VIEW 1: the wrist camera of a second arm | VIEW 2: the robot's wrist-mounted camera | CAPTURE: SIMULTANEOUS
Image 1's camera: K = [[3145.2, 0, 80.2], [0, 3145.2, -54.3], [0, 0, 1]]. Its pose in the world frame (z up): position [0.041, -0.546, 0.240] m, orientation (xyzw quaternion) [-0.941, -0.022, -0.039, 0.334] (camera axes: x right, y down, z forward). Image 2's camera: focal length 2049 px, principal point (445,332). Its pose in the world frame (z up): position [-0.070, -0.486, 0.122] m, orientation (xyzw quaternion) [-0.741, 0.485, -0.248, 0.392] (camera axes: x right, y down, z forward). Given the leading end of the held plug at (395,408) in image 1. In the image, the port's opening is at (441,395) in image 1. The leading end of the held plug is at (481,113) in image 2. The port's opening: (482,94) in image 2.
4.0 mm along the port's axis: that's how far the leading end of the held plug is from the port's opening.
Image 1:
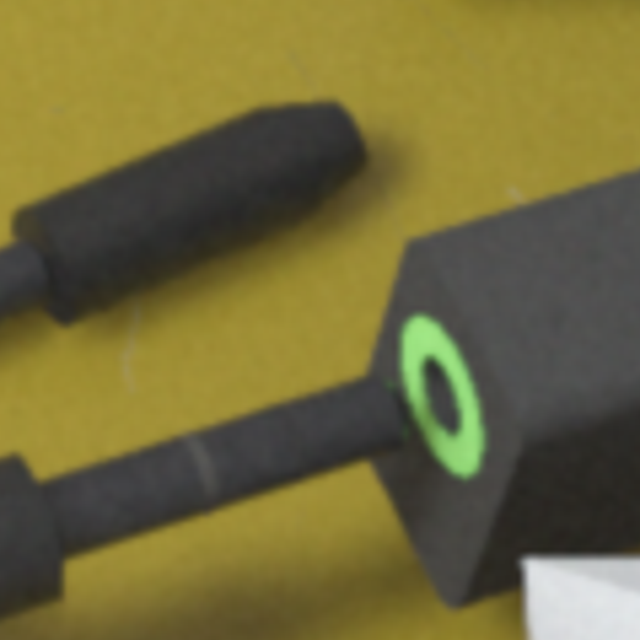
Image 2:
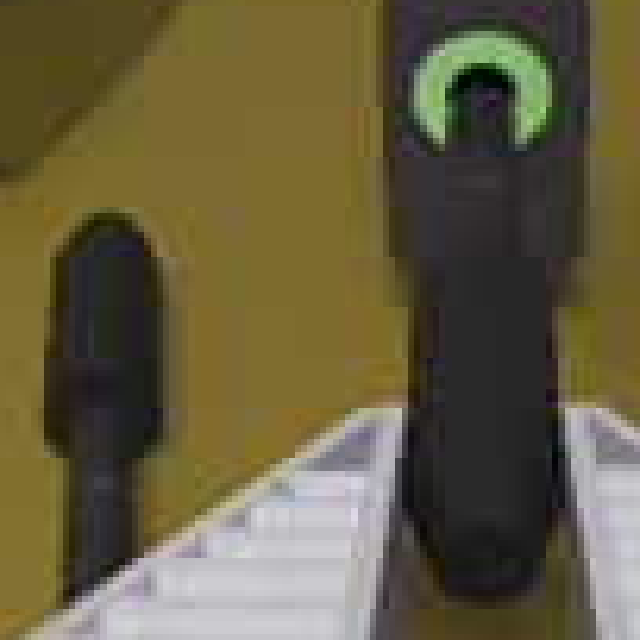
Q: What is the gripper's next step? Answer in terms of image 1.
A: It's lined up and straight, so slide it straight in.
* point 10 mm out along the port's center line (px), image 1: (325,433)
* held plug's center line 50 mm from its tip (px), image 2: (483,452)
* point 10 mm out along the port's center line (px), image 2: (482,147)
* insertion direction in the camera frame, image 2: [0.01, -0.57, 0.82]
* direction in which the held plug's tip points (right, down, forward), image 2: [0.01, -0.57, 0.82]
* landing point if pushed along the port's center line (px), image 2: (481,92)
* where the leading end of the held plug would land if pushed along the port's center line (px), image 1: (441,393)
